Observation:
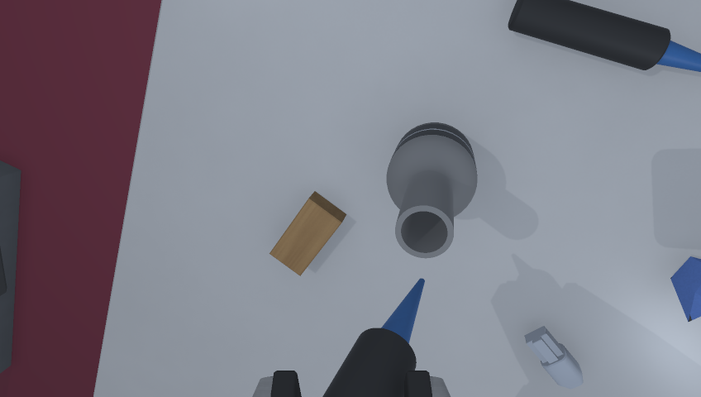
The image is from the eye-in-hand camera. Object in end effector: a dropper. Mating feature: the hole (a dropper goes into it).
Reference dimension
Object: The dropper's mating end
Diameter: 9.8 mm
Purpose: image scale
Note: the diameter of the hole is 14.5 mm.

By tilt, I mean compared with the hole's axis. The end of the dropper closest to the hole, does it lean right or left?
It leans right.

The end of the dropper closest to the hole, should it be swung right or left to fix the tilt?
It should be swung left.

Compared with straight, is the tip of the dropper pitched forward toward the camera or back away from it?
The tip is pitched forward toward the camera.

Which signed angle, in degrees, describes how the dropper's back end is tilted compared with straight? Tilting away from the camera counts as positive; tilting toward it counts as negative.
+2°

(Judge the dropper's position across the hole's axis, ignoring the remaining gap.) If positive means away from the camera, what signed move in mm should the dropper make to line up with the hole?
-17.3 mm

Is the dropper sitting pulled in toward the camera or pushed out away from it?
Pushed out away from the camera, 17.3 mm.
